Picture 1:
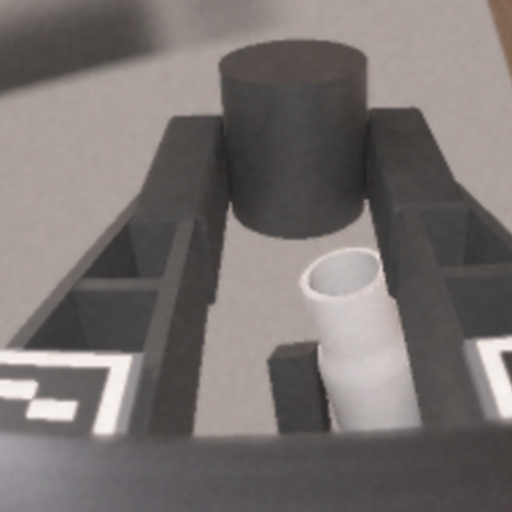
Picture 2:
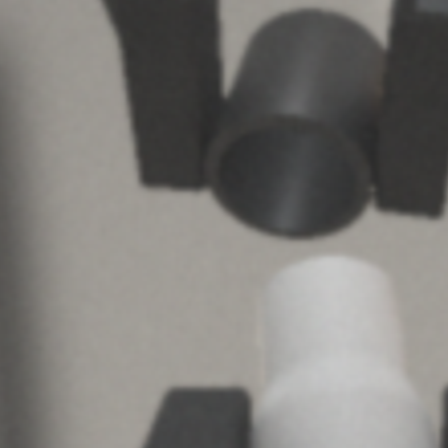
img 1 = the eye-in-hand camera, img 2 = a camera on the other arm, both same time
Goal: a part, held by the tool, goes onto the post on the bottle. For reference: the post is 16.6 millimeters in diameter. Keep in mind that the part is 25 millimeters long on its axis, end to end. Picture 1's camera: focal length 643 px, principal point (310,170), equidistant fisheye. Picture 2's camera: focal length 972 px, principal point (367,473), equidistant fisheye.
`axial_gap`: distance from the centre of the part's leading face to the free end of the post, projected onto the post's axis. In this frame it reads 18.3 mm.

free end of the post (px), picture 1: (343,272)
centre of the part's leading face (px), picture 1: (298,203)
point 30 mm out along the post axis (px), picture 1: (302,125)
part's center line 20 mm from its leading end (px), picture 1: (294,89)
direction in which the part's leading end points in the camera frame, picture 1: [0.02, 0.89, 0.46]
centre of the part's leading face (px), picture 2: (287,181)
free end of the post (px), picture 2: (327,303)
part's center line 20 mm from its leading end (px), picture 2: (311,90)
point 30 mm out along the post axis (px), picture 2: (310,148)
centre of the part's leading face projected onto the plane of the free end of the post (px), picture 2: (294,283)
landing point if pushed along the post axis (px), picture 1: (324,289)
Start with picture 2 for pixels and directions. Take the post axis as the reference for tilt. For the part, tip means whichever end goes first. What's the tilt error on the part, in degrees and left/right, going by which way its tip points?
13° left
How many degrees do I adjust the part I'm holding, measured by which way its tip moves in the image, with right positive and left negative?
13°
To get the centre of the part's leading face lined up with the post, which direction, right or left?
right
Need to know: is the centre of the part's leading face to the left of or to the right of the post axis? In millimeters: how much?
left, 3.6 mm
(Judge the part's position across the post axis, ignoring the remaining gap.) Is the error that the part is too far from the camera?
No
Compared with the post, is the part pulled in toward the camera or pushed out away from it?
Pulled in
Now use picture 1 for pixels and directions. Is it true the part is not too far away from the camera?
Yes
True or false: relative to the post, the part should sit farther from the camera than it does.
True
